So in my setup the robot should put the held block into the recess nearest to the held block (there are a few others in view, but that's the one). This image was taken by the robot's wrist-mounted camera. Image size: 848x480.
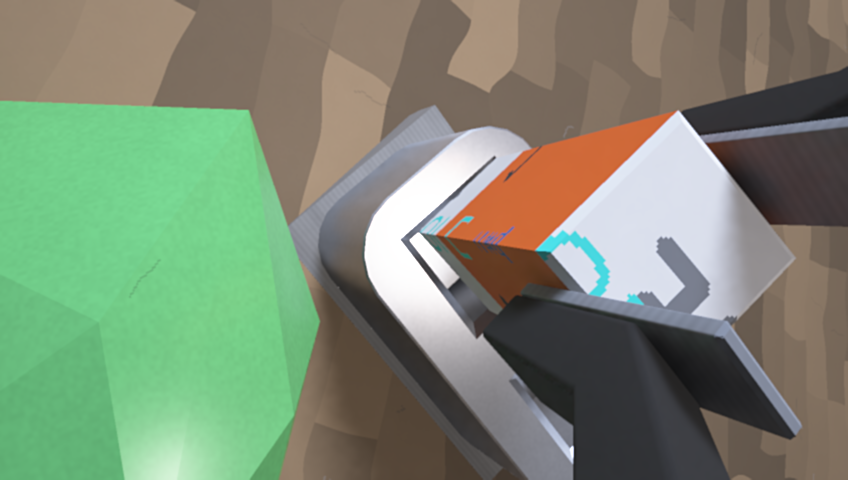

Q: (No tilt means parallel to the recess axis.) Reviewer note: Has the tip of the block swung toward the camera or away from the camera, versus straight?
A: The tip has swung 11° away from the camera.
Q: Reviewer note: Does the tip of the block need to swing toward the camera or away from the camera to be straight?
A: The tip needs to swing 11° toward the camera.
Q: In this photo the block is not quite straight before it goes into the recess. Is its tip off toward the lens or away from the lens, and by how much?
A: Away from the lens, 11°
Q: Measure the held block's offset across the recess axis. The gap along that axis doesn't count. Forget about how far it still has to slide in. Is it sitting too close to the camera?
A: Yes
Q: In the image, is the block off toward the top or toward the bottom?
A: Top
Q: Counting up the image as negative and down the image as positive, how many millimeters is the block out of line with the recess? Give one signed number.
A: -2.4 mm
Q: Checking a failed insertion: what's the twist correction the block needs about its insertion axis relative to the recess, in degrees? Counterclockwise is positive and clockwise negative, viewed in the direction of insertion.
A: -4°
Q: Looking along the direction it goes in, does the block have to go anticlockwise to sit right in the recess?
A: No
